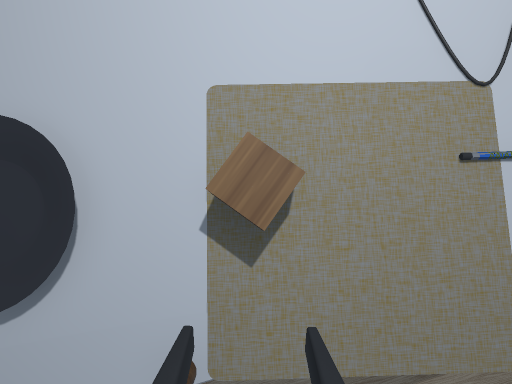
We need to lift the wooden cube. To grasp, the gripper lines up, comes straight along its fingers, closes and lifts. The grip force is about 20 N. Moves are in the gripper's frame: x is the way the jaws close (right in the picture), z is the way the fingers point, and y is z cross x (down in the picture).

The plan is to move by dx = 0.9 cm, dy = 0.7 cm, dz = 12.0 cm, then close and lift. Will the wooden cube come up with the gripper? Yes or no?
No

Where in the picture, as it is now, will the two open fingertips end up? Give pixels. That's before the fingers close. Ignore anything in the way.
[231, 235] and [292, 236]

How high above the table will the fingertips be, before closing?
4.9 cm

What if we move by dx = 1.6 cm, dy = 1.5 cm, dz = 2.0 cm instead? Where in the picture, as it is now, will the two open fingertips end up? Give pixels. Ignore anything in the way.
[232, 330] and [327, 331]

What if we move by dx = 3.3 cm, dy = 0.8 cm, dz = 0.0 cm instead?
[263, 351] and [373, 352]
